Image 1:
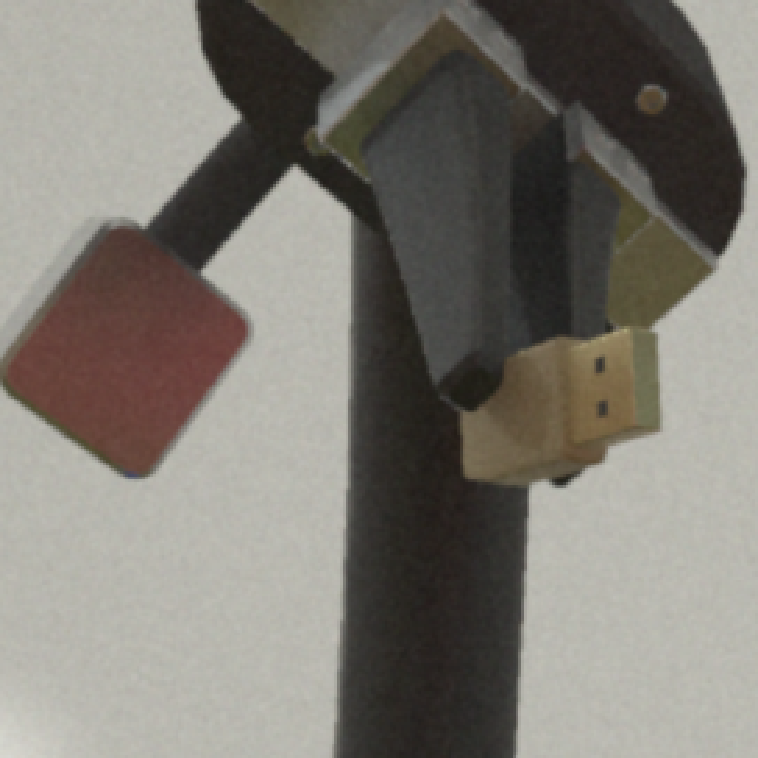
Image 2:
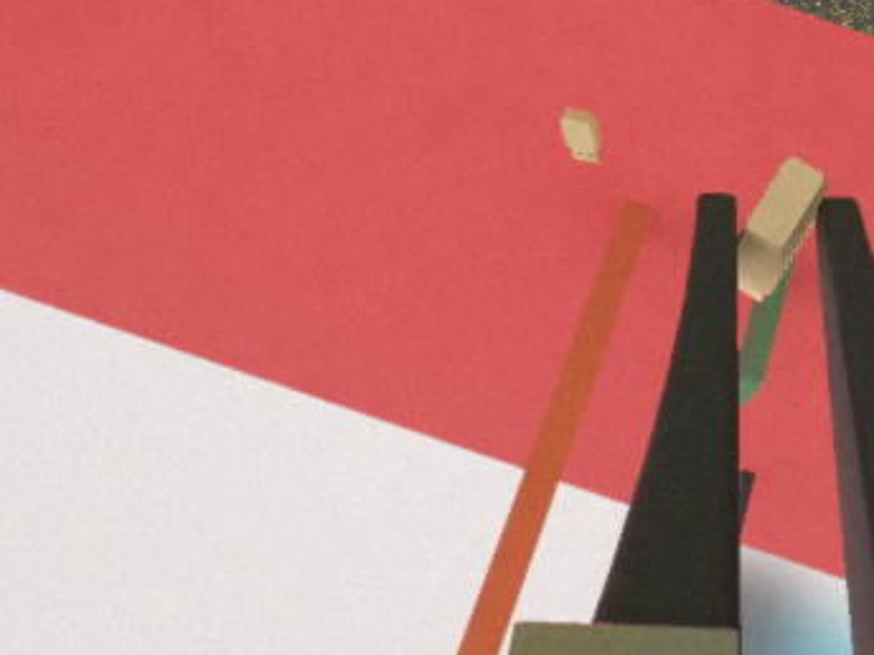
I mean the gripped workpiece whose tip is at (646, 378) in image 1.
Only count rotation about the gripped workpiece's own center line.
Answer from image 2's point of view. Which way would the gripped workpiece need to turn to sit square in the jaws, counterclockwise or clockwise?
Counterclockwise
